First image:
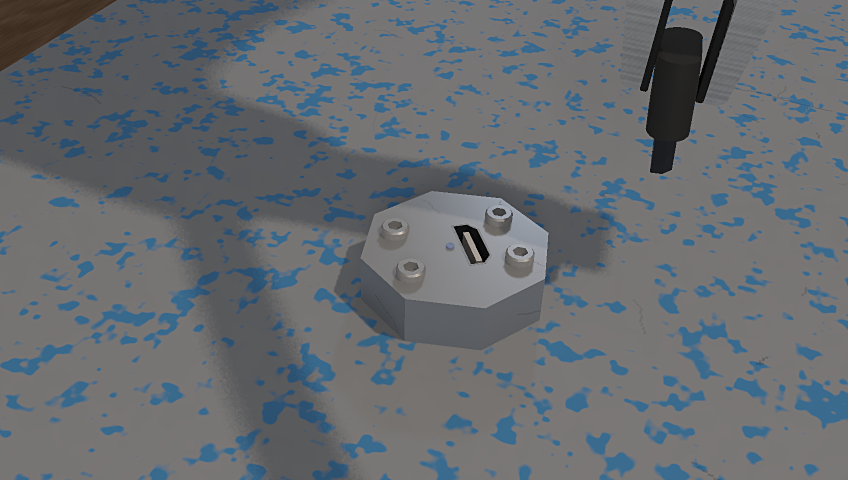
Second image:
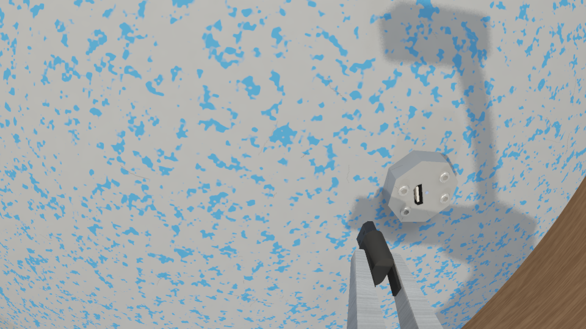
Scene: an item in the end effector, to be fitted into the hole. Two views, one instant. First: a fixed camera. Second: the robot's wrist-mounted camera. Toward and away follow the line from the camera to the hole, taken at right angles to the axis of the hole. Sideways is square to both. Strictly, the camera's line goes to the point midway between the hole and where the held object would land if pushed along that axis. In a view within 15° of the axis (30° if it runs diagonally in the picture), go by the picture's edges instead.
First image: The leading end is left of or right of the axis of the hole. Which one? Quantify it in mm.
right, 39 mm
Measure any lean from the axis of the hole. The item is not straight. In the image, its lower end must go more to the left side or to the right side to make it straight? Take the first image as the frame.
left
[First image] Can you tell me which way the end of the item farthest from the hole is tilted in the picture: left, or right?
Left
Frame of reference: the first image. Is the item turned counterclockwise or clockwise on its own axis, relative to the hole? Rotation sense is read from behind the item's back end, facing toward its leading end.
clockwise
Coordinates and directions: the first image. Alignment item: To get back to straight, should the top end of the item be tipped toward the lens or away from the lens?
The top end should be tipped 2° toward the lens.
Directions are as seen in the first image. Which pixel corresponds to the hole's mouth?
(472, 243)
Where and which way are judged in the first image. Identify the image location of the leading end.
(662, 158)
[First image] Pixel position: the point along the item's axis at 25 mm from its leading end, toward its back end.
(679, 51)
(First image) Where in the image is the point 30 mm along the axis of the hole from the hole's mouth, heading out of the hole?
(480, 132)
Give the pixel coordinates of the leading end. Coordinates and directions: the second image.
(363, 231)
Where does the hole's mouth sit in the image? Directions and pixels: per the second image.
(418, 195)
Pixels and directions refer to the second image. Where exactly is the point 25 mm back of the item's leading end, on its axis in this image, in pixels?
(378, 270)
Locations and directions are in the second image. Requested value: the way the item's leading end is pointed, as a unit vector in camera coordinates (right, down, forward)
[-0.11, -0.53, 0.84]
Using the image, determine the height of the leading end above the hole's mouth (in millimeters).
25 mm
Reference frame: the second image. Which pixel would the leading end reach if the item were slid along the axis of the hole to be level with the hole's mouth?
(352, 200)
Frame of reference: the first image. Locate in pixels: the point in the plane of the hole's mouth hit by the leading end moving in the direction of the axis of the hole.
(642, 249)
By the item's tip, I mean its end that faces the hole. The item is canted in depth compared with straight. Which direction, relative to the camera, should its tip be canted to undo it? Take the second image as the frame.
Away from the camera
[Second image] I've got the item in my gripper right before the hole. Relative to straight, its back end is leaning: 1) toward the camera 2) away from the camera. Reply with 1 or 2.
2
